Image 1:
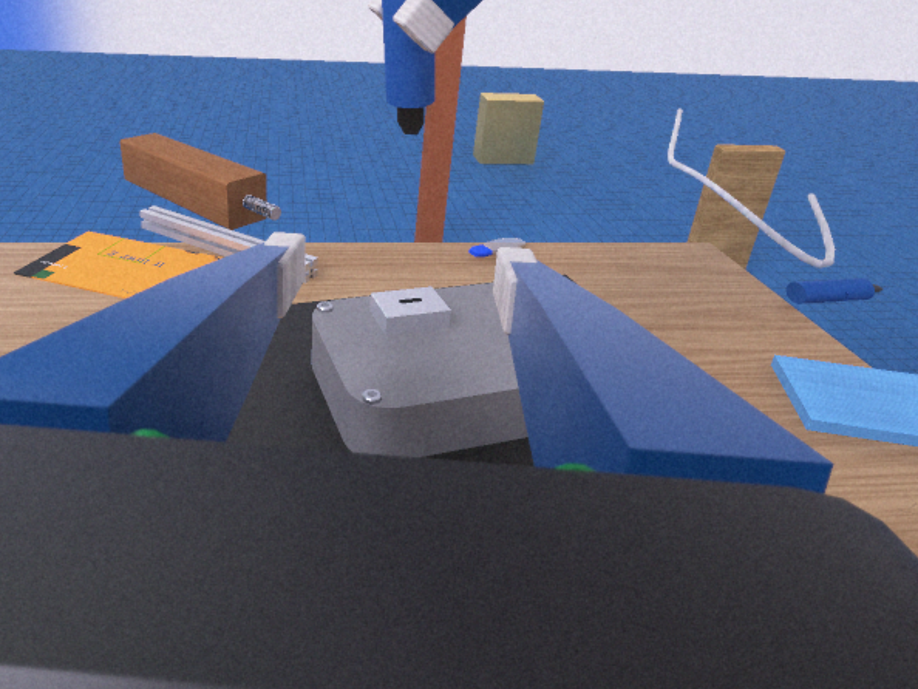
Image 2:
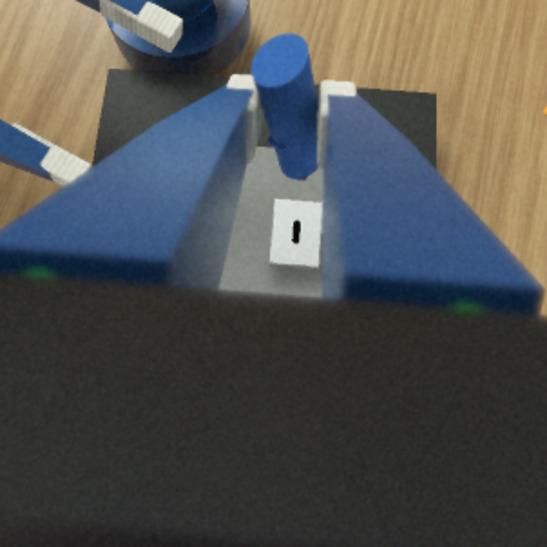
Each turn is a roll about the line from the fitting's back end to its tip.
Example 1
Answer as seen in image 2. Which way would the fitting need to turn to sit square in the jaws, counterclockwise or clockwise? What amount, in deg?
Counterclockwise, 29°

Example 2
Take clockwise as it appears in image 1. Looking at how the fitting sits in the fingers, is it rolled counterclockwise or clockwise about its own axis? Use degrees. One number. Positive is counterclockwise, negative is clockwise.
-29

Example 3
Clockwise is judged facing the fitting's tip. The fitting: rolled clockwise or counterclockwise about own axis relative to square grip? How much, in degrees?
Counterclockwise, 29°

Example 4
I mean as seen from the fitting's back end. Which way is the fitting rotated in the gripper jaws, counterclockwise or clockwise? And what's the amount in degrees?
Clockwise, 29°
